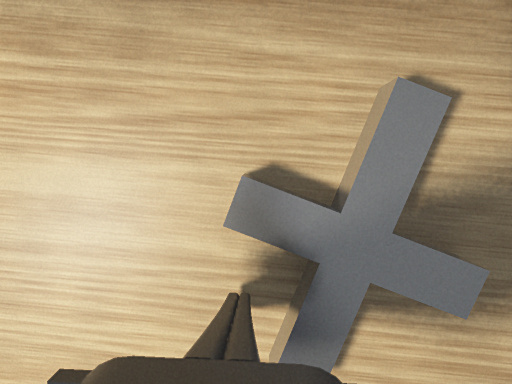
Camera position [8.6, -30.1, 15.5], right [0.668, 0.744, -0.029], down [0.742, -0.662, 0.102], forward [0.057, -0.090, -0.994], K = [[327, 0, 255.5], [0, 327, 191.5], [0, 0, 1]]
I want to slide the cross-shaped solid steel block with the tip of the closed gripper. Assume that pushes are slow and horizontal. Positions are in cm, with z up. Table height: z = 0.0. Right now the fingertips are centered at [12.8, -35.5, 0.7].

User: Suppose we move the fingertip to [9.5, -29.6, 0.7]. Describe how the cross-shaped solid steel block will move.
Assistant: It slides, and turns clockwise by about 30° (seen from above).
